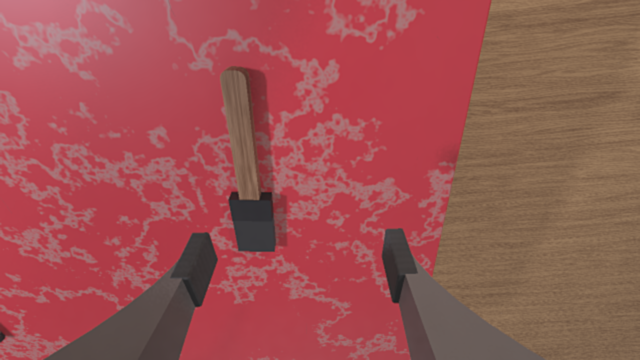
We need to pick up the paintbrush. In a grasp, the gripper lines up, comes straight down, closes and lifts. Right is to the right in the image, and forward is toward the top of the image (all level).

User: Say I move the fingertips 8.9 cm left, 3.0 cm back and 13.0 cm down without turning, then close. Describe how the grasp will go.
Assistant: A finger hits the paintbrush on the way in.

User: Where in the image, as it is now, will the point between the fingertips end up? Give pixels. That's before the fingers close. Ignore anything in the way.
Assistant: (202, 153)

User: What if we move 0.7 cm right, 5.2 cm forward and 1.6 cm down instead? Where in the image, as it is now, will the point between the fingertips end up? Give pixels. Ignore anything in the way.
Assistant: (314, 110)

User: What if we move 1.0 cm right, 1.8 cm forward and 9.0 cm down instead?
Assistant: (320, 118)

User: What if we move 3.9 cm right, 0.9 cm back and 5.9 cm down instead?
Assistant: (368, 181)

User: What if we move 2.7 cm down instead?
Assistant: (301, 202)

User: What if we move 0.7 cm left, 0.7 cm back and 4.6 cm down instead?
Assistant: (290, 191)

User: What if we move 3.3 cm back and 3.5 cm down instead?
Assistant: (304, 238)

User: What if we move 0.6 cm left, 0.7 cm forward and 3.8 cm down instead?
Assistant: (290, 177)
